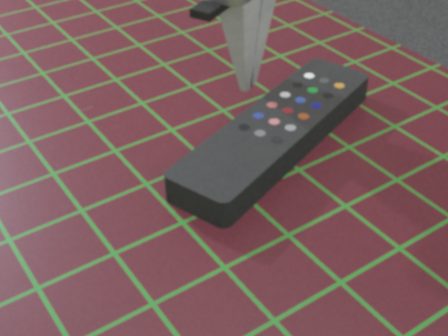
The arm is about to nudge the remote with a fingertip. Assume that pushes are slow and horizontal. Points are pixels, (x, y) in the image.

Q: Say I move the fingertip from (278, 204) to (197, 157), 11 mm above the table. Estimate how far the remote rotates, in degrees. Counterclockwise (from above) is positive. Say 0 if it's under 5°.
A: -26

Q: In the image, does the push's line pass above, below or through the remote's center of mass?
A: Below it

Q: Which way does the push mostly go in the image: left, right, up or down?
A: left
